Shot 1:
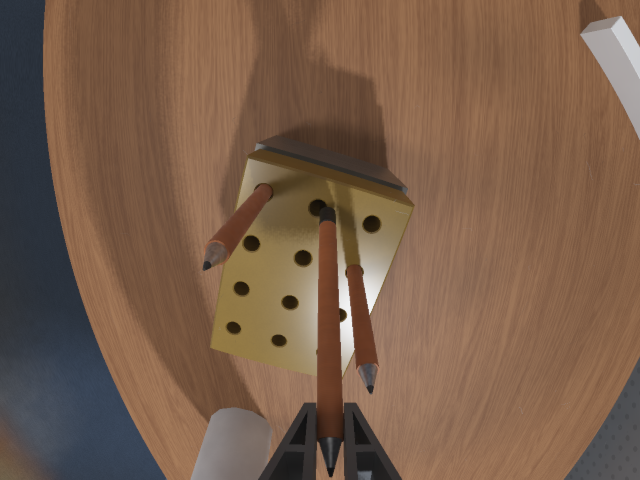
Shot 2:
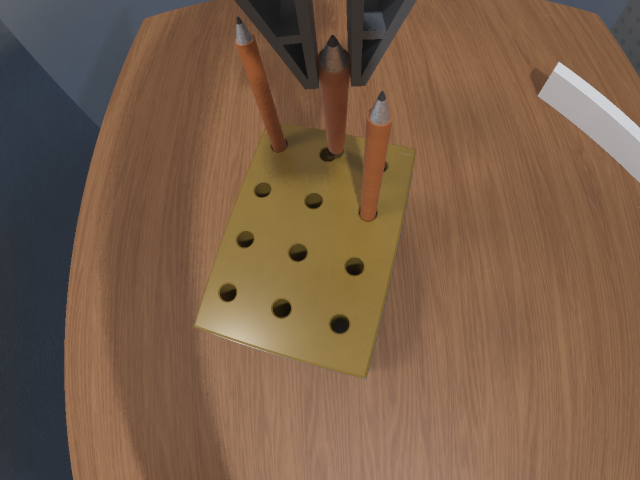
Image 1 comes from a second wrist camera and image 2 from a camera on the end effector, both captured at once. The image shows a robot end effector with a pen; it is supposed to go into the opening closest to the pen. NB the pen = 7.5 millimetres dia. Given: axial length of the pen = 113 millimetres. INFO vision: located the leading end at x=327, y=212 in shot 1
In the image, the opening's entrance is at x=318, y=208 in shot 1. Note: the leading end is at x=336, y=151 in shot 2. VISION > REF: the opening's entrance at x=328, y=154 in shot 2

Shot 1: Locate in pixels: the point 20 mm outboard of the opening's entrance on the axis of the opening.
x=316, y=221
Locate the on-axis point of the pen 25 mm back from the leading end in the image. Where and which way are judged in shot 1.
x=327, y=248
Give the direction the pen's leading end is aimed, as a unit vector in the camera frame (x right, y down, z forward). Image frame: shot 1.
[-0.01, -0.66, 0.75]
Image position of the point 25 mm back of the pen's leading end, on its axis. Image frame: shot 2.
x=336, y=139
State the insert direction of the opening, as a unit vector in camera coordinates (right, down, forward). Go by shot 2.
[0.05, 0.30, 0.95]
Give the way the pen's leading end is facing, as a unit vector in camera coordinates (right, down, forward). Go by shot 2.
[0.02, -0.06, 1.00]
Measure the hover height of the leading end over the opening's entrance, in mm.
3.3
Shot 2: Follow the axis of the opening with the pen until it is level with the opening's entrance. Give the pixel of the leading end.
x=336, y=154
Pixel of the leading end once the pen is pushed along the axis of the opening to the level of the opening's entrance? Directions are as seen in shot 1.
x=327, y=210
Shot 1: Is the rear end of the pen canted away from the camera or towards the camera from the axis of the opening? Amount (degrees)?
20° away
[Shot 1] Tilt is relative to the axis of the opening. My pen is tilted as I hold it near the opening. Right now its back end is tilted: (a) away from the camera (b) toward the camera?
a
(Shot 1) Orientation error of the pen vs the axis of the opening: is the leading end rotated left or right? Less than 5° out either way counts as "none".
none
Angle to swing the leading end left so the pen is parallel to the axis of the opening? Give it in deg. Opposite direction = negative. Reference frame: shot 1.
-2
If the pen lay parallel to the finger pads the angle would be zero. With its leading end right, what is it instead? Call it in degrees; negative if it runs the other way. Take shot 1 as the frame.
-1
